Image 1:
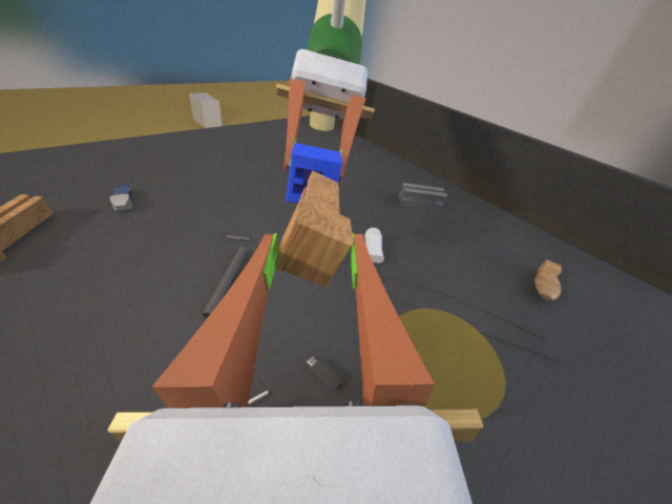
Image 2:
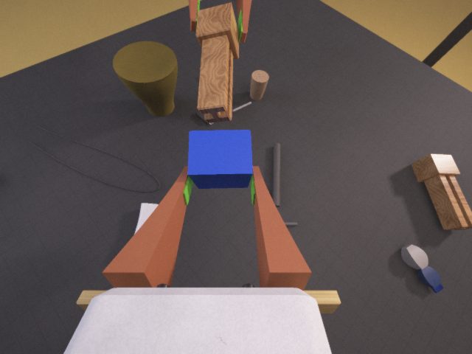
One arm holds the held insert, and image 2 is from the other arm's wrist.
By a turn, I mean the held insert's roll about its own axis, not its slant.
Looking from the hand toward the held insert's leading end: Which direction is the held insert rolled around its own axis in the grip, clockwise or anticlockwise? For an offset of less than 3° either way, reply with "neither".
clockwise
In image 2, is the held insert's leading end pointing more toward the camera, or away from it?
toward
